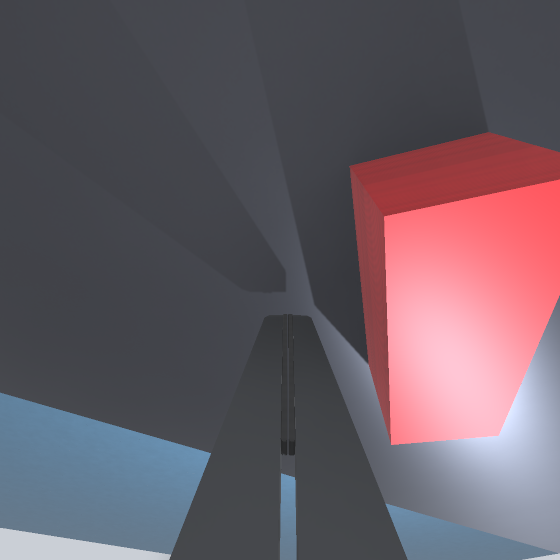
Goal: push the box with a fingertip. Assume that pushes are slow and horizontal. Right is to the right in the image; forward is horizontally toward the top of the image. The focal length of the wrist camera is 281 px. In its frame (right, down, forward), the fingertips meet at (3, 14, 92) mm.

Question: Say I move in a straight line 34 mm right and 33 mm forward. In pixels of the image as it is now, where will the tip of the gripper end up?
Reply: (424, 230)

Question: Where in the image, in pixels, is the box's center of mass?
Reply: (431, 314)

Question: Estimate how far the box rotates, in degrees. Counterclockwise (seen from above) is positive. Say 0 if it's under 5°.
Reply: -32

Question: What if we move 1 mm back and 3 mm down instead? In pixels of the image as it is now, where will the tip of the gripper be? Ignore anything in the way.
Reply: (289, 318)

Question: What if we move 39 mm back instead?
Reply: (286, 390)

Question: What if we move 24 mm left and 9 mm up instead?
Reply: (209, 340)
